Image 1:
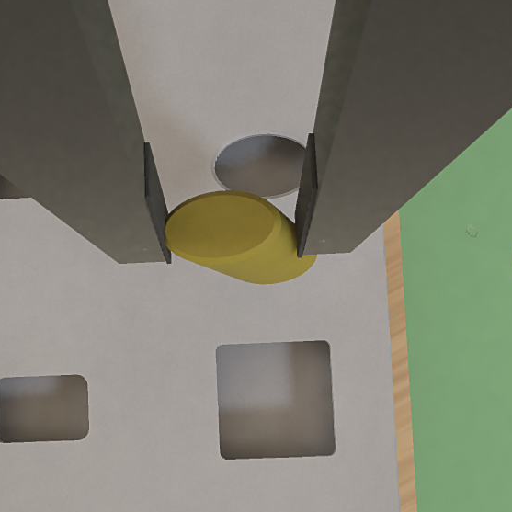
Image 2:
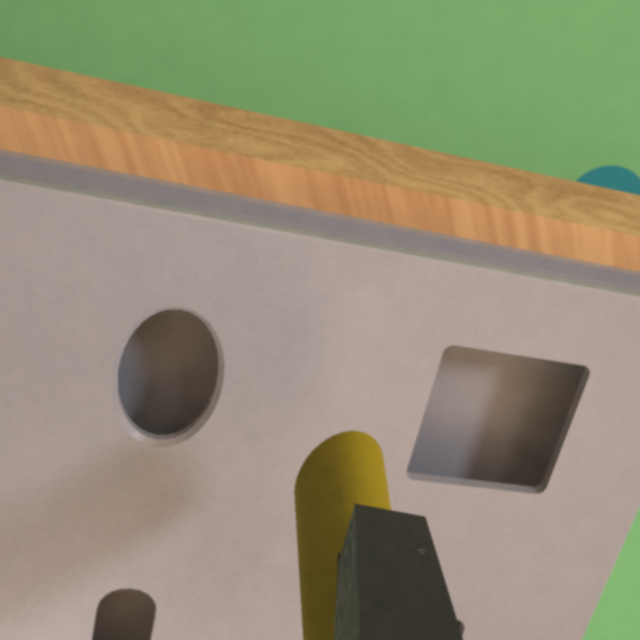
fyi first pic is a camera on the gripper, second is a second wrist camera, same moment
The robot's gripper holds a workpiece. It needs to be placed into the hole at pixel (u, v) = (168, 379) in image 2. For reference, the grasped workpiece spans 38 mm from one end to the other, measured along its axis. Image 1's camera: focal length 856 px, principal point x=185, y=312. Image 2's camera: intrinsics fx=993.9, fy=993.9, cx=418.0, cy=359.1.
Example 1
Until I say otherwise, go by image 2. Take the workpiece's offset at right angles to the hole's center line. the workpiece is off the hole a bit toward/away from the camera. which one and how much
away, 6.5 mm
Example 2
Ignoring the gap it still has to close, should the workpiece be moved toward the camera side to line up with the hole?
Yes
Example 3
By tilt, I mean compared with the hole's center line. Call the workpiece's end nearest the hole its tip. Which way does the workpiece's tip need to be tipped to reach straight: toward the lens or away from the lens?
Away from the lens, by 13°.
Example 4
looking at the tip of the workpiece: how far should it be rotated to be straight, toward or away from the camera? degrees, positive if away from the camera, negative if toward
+13°
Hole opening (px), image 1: x=263, y=164
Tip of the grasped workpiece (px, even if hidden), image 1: x=269, y=255
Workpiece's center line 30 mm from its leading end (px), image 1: x=231, y=234
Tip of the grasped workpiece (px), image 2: x=338, y=475
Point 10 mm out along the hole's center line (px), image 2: x=166, y=415
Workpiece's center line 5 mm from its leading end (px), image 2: x=341, y=504
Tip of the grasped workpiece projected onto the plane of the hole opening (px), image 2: x=322, y=403
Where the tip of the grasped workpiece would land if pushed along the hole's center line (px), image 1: x=266, y=268
